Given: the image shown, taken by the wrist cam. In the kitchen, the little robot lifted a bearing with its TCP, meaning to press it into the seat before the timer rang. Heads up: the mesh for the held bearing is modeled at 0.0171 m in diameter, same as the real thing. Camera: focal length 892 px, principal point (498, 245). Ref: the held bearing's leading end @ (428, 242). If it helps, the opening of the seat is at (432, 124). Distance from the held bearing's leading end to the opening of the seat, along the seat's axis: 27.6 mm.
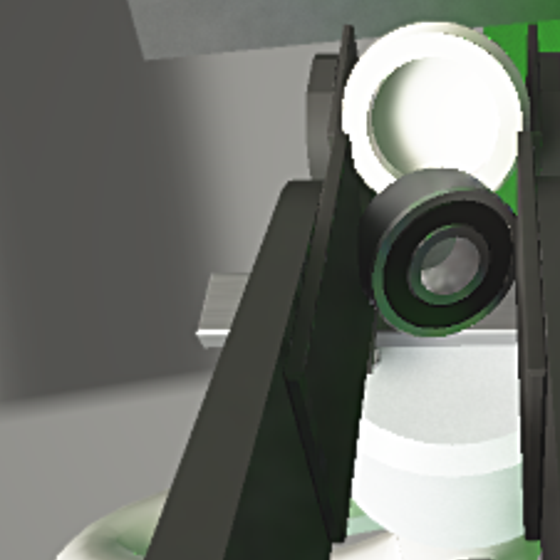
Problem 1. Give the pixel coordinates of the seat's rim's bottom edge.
(433, 190)
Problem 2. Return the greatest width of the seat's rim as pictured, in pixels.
135
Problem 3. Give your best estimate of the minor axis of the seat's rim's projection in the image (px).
131
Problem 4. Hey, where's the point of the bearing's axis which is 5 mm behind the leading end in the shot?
(447, 263)
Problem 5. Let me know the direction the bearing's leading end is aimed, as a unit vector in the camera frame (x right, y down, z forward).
[-0.46, -0.43, 0.78]
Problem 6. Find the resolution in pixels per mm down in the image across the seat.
7.5
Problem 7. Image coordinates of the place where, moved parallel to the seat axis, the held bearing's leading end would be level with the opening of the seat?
(443, 195)
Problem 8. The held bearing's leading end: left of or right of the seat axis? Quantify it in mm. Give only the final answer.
1.3 mm right
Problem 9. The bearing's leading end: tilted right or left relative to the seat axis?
Left
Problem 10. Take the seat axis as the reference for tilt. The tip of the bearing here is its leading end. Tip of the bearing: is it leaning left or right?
Left.
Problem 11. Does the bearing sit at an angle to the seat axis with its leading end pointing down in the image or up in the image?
Up
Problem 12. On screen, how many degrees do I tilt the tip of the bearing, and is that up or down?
14°, down
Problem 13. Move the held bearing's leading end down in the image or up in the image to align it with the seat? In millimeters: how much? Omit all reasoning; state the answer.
9.5 mm up
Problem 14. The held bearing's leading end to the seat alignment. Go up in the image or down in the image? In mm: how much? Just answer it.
9.5 mm up
